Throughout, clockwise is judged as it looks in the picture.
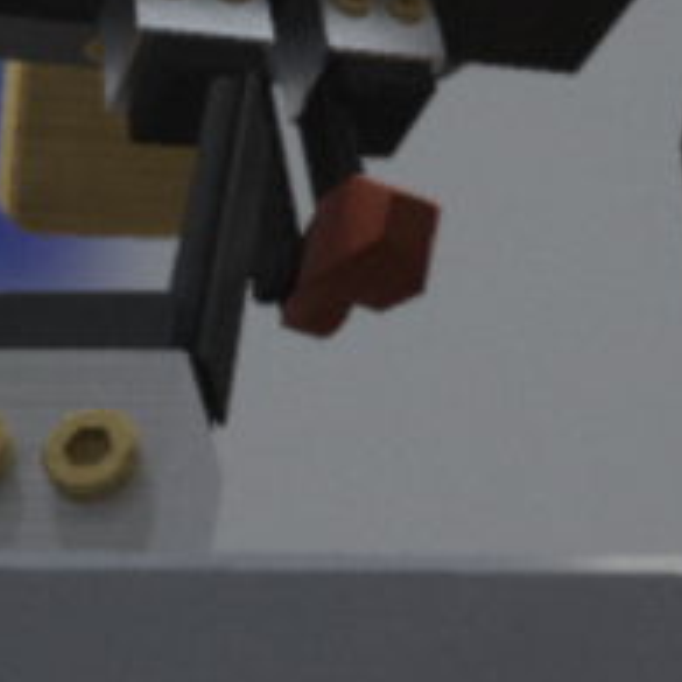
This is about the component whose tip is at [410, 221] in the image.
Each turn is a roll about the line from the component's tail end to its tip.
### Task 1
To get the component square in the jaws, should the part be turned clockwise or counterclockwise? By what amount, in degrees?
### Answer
Counterclockwise, 17°
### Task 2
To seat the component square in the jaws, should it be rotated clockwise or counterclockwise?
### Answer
Counterclockwise
